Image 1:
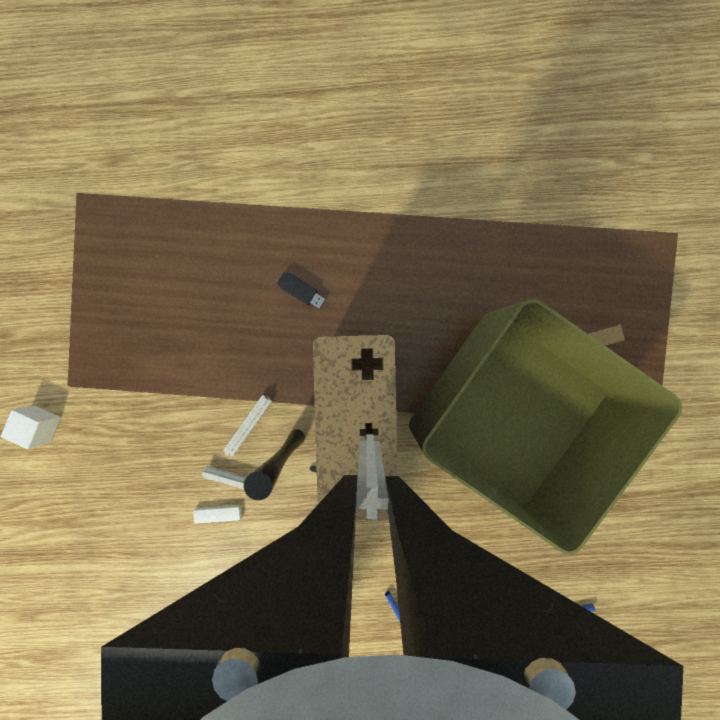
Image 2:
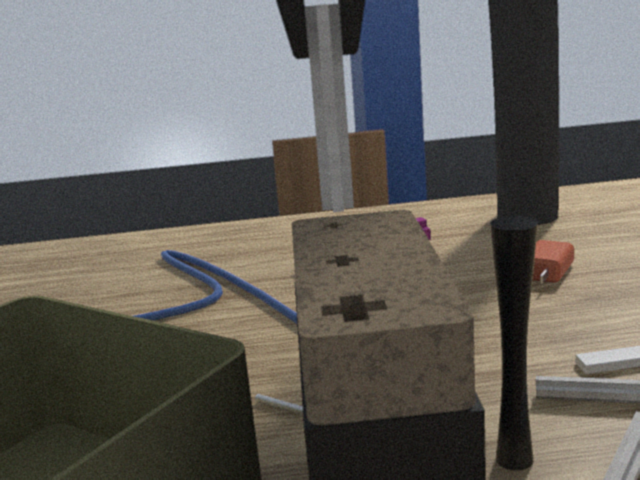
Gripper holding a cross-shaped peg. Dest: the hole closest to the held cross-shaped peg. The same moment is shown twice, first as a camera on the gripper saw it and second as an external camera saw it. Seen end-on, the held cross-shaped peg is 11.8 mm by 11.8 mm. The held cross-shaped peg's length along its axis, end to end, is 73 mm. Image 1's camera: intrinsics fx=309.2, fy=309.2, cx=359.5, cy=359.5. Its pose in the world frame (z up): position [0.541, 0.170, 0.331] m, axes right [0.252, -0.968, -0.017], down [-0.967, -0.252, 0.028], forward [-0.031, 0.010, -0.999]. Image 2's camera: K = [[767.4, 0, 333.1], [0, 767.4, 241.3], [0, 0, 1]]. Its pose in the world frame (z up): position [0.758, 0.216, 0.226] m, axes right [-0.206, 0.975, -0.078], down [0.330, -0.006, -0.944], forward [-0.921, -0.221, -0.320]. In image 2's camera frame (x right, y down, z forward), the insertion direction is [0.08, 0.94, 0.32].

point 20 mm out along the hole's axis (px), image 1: [369, 440]
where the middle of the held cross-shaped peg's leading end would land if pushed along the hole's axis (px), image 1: [369, 434]

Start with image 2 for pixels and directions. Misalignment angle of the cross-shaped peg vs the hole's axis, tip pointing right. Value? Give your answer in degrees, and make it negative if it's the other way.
0
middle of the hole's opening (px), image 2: [342, 260]
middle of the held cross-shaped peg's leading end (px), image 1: [369, 443]
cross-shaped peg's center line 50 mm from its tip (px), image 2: [327, 73]
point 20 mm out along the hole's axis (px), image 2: [338, 210]
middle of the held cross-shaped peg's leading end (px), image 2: [337, 207]
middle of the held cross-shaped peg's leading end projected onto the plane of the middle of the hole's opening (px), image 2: [342, 259]
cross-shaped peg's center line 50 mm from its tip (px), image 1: [371, 477]
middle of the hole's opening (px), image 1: [369, 432]

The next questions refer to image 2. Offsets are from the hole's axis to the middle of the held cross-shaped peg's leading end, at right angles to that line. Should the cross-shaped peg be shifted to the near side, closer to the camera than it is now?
Yes

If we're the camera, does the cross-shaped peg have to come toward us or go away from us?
toward us
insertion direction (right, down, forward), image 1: [0.02, -0.03, 1.00]

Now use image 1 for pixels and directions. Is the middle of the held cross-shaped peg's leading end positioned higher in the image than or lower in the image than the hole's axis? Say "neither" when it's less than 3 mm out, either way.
neither

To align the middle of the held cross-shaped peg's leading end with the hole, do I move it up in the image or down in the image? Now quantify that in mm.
up, 1.7 mm
